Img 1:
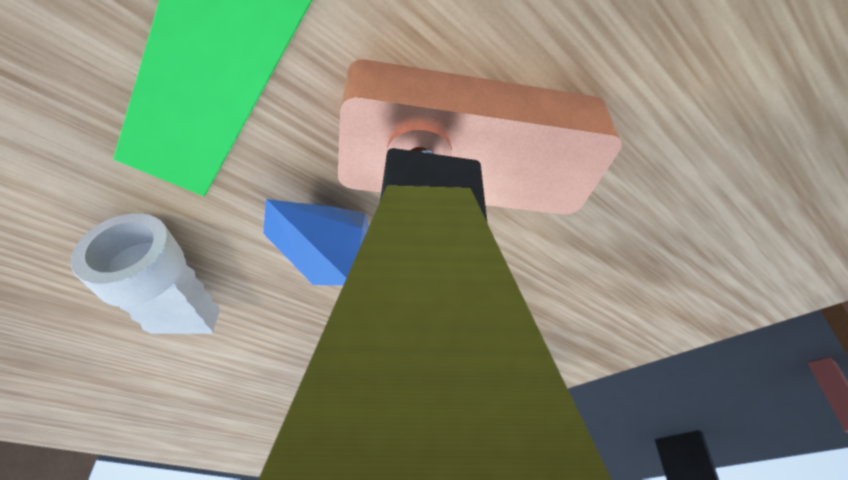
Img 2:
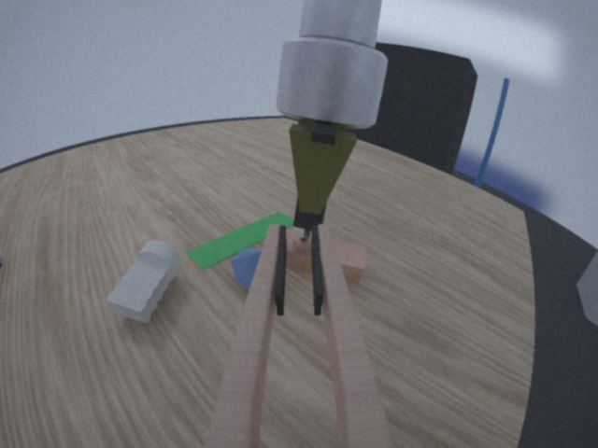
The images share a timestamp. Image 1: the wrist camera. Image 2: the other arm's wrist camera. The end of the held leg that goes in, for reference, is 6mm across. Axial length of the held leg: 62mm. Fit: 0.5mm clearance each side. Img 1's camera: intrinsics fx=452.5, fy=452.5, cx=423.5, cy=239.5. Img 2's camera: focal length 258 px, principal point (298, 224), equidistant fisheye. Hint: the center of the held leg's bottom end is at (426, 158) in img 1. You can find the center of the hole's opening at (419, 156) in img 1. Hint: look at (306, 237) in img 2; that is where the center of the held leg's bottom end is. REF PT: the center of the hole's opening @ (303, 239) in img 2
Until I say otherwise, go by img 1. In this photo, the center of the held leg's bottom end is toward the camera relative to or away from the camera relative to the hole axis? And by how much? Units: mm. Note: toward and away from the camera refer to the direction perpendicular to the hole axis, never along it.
toward, 1 mm

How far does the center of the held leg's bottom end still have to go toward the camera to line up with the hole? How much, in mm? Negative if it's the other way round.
-1
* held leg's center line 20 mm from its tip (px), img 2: (309, 217)

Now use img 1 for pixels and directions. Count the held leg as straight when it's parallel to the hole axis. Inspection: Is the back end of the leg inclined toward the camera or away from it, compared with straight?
The back end is inclined 5° toward the camera.

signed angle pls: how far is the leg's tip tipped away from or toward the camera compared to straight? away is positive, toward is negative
+5°
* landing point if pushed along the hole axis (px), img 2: (306, 239)
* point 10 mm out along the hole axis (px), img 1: (419, 180)
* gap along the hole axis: 2 mm
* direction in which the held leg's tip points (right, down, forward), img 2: [-0.13, 0.89, 0.44]
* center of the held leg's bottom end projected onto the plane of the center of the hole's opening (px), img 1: (426, 153)
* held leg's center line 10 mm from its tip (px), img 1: (426, 181)
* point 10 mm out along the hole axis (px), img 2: (305, 230)

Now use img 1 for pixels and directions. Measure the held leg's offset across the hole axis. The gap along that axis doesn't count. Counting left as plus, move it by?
2 mm
